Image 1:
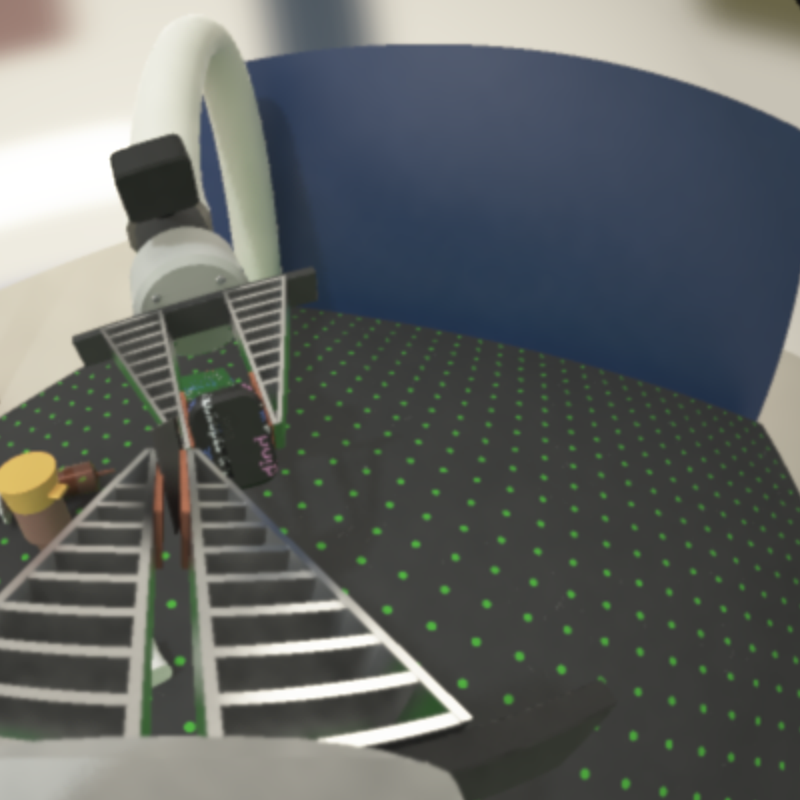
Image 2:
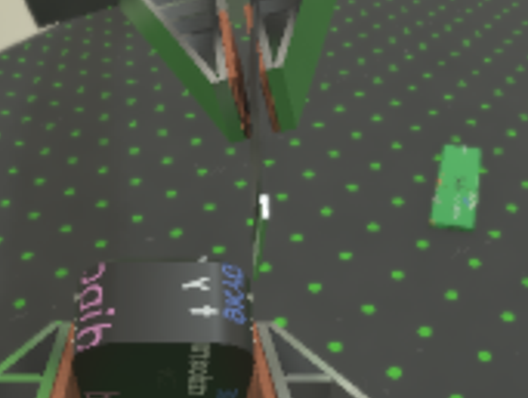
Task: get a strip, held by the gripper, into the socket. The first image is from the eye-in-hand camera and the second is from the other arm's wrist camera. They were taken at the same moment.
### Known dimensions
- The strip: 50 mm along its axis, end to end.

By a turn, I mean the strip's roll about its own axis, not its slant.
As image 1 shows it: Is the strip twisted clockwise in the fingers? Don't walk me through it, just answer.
no

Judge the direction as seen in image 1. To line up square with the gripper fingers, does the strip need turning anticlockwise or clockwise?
clockwise

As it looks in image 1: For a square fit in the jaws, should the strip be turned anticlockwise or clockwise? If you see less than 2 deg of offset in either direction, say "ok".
clockwise
